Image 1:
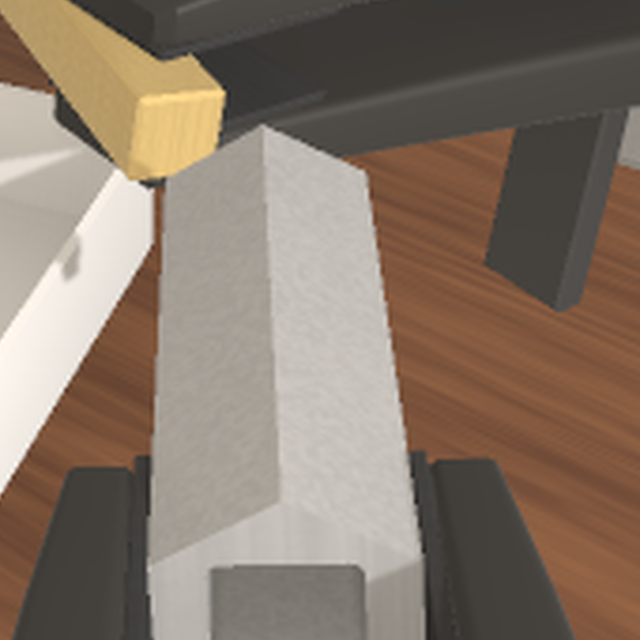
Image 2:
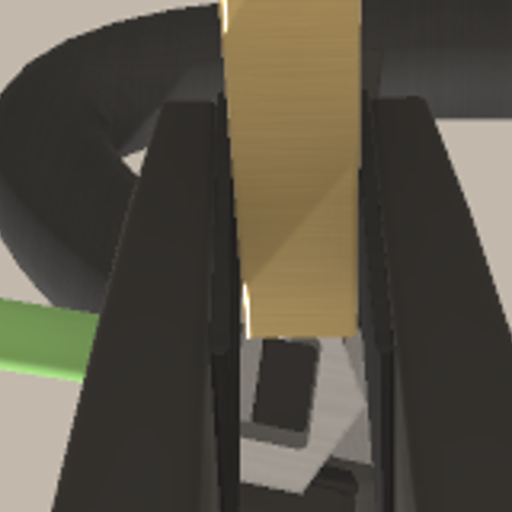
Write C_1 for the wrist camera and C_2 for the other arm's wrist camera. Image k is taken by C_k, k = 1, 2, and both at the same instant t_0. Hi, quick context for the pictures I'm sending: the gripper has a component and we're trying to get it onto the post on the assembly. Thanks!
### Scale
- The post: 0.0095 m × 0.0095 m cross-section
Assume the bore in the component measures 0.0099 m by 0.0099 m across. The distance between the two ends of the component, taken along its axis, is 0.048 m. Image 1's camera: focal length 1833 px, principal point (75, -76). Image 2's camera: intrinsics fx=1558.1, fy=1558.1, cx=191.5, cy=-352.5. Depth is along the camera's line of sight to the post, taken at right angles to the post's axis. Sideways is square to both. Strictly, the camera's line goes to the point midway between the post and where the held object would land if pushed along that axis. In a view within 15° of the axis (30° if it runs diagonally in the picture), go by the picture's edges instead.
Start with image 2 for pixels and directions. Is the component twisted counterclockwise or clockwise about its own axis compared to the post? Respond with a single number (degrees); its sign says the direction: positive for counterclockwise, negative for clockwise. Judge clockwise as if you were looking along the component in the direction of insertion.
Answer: 10.9
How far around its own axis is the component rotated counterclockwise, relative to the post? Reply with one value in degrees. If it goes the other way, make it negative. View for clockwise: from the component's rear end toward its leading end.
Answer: 10.9
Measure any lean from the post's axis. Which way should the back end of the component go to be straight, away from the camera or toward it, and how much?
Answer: Toward the camera, 25.9 degrees.
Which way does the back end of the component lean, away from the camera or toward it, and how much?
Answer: Away from the camera, 25.9 degrees.
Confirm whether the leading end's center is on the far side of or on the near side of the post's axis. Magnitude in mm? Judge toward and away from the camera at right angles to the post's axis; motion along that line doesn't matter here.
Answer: Far side, 1.8 mm
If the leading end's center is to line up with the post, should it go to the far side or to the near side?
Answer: Near side
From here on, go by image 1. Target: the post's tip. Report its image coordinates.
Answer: (178, 138)
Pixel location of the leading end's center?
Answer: (267, 222)
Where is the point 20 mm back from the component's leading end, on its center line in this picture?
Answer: (274, 362)
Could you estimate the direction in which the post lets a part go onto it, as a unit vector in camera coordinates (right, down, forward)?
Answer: [-0.37, -0.40, 0.84]
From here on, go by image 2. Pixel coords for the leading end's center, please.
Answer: (263, 383)
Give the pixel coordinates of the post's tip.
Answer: (299, 287)
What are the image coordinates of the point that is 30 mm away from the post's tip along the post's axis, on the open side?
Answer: (305, 444)
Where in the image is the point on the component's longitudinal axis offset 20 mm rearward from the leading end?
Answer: (268, 382)
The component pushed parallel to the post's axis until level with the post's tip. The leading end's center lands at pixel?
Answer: (256, 270)
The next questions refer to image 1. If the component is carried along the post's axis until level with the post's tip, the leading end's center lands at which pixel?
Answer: (168, 106)
